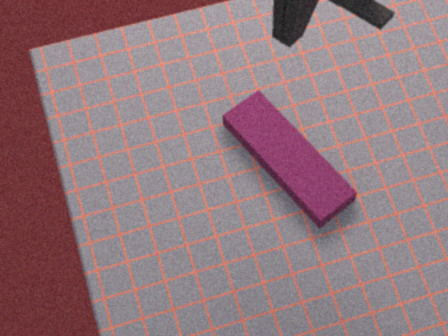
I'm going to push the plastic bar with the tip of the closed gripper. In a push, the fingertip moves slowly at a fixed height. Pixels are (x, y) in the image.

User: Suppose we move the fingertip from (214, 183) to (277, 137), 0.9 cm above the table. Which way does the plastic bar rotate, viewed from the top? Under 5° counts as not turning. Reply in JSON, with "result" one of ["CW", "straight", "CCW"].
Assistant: {"result": "CW"}
